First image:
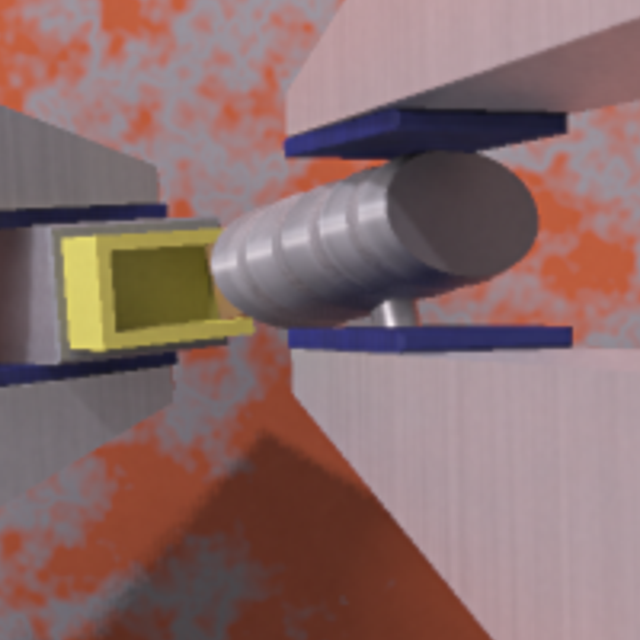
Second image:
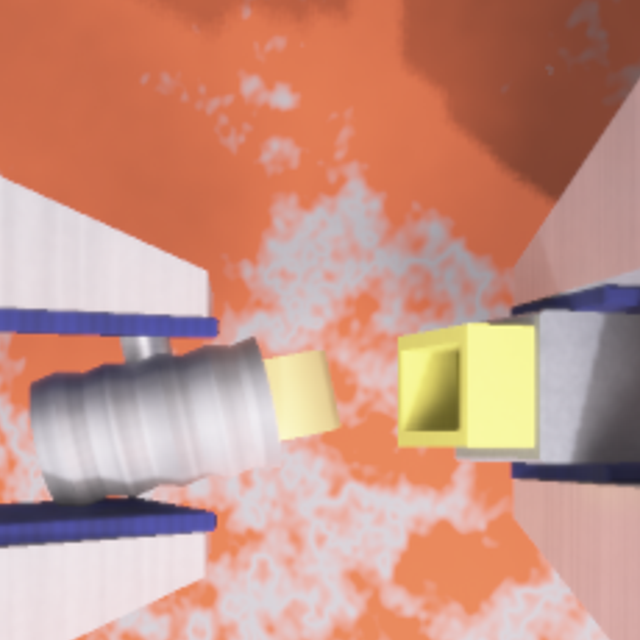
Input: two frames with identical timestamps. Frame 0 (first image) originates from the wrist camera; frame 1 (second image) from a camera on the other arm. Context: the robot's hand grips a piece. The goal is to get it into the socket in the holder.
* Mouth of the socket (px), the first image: (177, 286)
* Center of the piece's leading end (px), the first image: (260, 280)
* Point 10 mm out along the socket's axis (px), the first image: (231, 284)
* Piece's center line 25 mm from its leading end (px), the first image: (457, 215)
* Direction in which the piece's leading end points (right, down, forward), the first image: [-0.74, 0.23, 0.63]
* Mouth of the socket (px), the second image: (430, 388)
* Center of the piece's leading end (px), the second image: (326, 390)
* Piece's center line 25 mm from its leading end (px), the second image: (59, 441)
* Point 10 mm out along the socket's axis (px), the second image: (331, 387)
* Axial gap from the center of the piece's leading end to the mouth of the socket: 9 mm
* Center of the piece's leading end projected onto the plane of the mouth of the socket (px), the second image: (415, 391)
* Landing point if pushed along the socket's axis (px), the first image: (209, 282)

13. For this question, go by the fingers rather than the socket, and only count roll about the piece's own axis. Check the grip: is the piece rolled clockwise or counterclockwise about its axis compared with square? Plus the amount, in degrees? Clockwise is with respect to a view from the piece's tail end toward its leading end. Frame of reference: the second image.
Counterclockwise, 3°

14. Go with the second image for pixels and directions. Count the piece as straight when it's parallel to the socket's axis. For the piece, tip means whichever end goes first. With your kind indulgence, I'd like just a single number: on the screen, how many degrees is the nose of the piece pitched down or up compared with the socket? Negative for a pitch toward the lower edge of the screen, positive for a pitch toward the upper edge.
+12°

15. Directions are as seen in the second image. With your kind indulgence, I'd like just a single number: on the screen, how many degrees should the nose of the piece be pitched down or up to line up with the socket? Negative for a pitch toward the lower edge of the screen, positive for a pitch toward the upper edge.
-12°

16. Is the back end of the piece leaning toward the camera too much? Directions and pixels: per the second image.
No

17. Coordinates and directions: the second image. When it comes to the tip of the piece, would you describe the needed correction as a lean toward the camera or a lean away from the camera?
Away

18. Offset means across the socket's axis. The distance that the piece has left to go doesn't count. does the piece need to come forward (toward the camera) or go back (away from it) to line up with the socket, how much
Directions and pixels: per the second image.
forward, 4 mm

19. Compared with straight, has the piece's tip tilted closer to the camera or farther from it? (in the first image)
Closer to the camera.

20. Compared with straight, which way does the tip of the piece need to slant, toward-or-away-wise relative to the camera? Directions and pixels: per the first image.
Away from the camera
